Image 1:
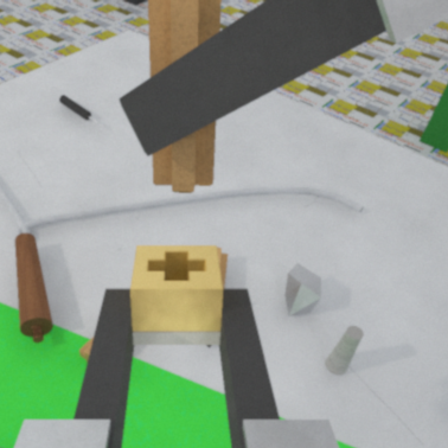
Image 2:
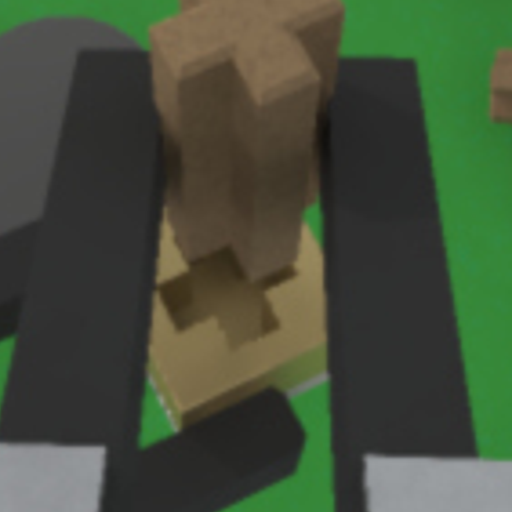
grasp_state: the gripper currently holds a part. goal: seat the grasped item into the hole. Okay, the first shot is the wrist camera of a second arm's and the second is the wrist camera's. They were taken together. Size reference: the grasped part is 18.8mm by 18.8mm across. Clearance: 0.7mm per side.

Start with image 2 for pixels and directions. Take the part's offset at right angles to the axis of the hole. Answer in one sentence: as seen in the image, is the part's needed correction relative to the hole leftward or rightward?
Its needed correction is leftward.
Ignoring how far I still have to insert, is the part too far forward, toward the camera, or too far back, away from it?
It's too far forward.
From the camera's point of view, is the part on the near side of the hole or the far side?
The near side.
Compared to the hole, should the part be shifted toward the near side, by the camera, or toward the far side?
Toward the far side, 1 mm.
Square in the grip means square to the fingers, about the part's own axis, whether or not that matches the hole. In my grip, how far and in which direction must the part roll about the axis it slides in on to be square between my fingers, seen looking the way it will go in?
28° clockwise
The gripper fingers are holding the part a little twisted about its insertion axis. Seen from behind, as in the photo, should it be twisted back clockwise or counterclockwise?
Clockwise
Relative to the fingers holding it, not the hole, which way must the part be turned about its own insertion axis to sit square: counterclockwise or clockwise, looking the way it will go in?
Clockwise
